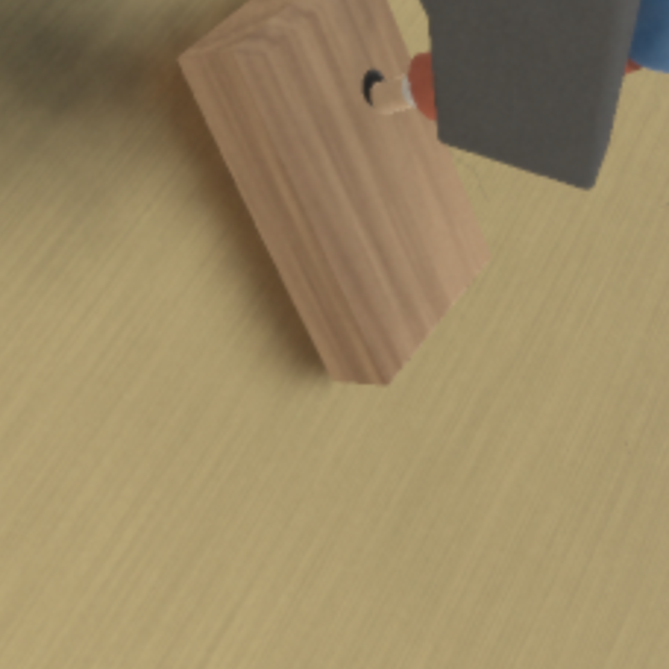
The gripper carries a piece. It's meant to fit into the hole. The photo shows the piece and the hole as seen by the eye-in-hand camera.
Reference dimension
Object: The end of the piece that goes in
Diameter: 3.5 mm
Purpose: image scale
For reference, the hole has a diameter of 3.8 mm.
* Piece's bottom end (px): [380, 98]
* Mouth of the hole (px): [374, 88]
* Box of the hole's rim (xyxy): [363, 70, 385, 105]
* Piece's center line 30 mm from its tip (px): [627, 37]
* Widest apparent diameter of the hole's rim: 35 px
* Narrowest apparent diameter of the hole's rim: 22 px
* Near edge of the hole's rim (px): [363, 88]
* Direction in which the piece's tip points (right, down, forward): [-0.82, 0.17, 0.55]
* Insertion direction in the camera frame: [-0.80, 0.04, 0.59]
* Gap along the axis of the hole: 0.001 m
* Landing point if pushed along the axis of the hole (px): [370, 99]

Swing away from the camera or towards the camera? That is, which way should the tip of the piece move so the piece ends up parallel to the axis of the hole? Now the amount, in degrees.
Away, 3 deg
